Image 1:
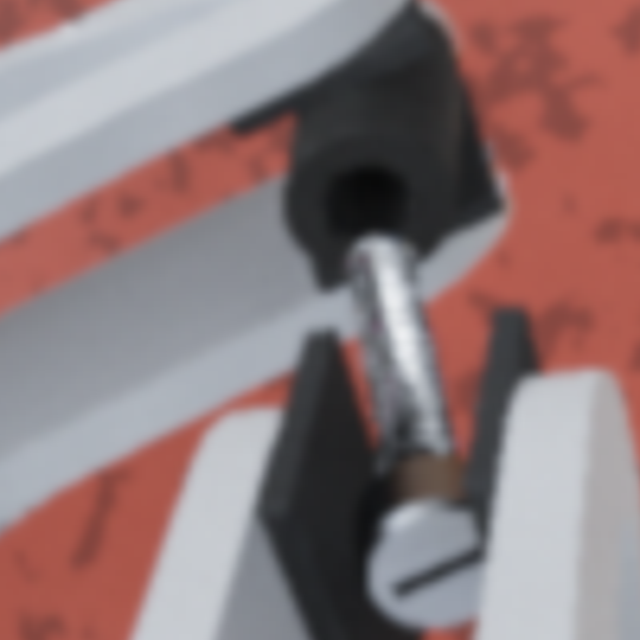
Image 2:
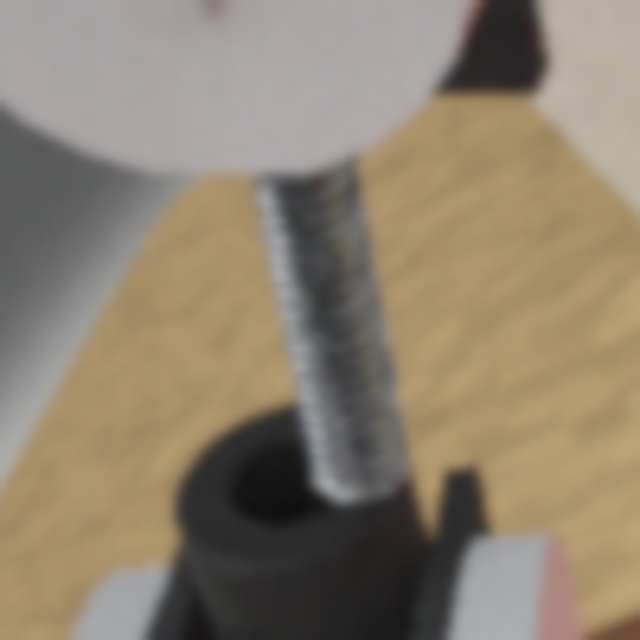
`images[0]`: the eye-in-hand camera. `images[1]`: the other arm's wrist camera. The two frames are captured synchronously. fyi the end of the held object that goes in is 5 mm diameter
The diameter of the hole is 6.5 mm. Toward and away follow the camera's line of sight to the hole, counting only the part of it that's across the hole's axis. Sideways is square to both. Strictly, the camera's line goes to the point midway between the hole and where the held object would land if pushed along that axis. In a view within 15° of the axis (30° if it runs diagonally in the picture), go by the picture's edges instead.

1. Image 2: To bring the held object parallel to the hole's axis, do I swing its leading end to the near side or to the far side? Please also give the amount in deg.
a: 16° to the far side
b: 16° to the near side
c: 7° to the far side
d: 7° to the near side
c

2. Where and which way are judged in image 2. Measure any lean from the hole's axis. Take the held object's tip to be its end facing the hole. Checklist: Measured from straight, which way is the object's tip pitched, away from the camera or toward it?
The tip is pitched 7° toward the camera.

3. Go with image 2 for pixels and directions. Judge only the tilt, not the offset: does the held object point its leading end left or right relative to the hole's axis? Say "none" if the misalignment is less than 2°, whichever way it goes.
Left

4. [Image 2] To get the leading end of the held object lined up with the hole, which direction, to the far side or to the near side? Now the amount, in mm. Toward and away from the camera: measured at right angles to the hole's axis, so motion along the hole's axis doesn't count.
2 mm to the far side
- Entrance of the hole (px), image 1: (369, 207)
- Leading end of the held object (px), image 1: (381, 264)
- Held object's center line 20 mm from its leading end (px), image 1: (413, 426)
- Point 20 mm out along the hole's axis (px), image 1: (357, 375)
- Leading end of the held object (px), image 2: (364, 473)
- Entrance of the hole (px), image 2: (287, 477)
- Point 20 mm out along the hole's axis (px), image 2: (186, 153)
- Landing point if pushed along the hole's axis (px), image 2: (367, 482)
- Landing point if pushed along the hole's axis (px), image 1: (381, 259)

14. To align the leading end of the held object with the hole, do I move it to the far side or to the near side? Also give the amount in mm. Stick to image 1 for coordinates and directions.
4 mm to the near side

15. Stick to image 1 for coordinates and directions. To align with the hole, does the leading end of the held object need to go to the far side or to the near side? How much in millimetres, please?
4 mm to the near side

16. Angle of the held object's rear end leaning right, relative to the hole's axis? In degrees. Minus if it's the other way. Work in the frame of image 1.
7

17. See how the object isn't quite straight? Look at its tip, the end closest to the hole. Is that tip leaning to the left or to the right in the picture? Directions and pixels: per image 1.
Left
